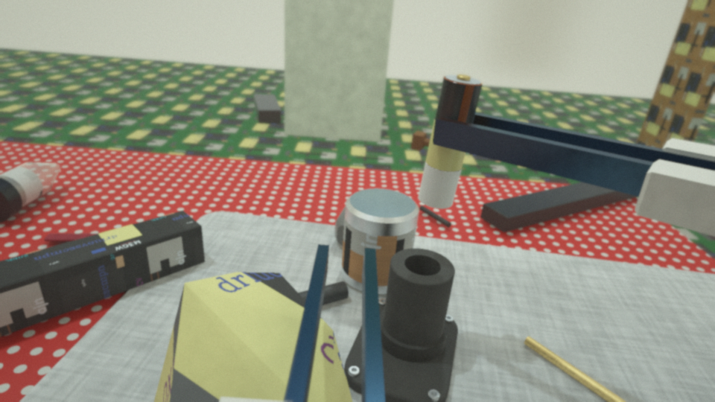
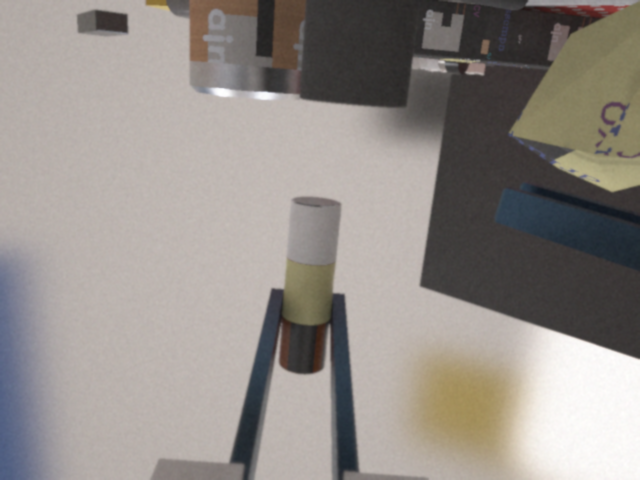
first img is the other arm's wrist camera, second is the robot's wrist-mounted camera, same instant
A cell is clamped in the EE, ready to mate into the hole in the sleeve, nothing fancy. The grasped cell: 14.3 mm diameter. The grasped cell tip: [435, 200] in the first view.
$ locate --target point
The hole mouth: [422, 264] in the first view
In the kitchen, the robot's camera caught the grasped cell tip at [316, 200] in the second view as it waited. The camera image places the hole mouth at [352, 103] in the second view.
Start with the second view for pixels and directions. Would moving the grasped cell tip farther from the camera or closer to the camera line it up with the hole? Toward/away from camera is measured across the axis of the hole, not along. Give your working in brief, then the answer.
The second view: leading end at [316, 200], hole at [352, 103]
The first view: leading end at [435, 200], hole at [422, 264]
Let g be the gap along the axis, d the offset away from the second view's camera, and s the offset to the right in the second view
s ≈ -7.4 mm
In the second view it looks 26.8 mm out along the axis: 1.0 g - 0.04 d = 26.8
In the first view it looks 0.9 mm across the axis (right is positive): -0.91 d - 0.42 s = 0.9
Solving: g = 26.9 mm, d = 2.4 mm
So: Closer
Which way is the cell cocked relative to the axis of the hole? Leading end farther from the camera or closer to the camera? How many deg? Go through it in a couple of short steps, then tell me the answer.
Leading end at [316, 200]
50 mm back along its center line: [301, 363]
If it were straight, that would be at [303, 358]
The difference has a component of 5.1 px closer to the camera
At about 1.76 px/mm, that's 5.1 / 1.76 = 2.9 mm
Its rear end leans asin(2.9 / 50) = 3° that way, so its leading end points farther from the camera
So: Farther, 3 degrees
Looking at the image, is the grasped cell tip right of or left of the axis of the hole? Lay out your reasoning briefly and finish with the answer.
Leading end at [316, 200], hole at [352, 103]
Gap along the axis ≈ 26.9 mm
Pushed straight in, it lands at [324, 100]
Its miss has a component of 28.5 px left
Scale that way ≈ 3.86 px/mm
Offset = 28.5 / 3.86 = 7.4 mm
So: Left
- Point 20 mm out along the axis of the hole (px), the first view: [429, 223]
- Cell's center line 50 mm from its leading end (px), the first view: [463, 79]
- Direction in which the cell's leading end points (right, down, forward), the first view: [-0.12, 0.88, 0.46]
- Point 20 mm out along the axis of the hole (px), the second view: [345, 180]
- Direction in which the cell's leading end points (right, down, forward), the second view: [0.09, -0.96, -0.25]
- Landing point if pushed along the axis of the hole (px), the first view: [426, 255]
